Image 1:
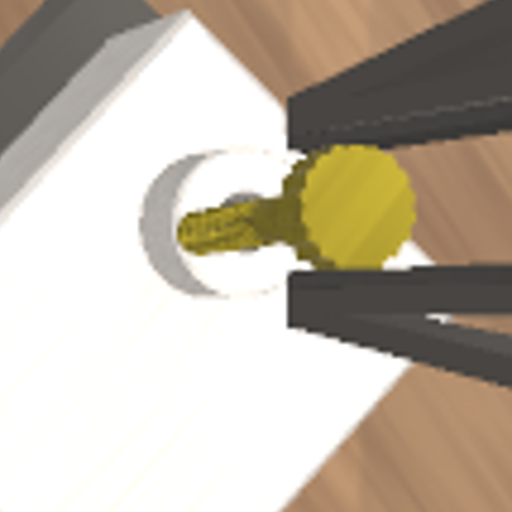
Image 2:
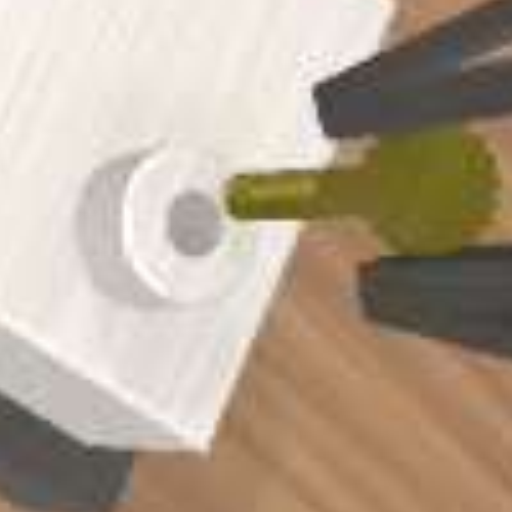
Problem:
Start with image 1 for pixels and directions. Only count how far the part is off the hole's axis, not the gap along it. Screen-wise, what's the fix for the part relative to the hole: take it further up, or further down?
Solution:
Take it further up on the screen.
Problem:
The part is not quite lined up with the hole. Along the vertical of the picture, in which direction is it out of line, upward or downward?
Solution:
Downward
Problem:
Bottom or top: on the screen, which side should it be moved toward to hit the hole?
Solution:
top
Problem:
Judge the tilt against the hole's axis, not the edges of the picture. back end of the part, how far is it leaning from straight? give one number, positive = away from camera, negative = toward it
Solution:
+4°
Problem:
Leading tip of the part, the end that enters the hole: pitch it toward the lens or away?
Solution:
Away
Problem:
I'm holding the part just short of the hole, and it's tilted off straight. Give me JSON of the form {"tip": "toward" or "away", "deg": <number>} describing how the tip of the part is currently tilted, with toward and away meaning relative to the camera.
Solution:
{"tip": "toward", "deg": 4}
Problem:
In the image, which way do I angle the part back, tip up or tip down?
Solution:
Tip up
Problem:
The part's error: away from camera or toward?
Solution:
Toward the camera.
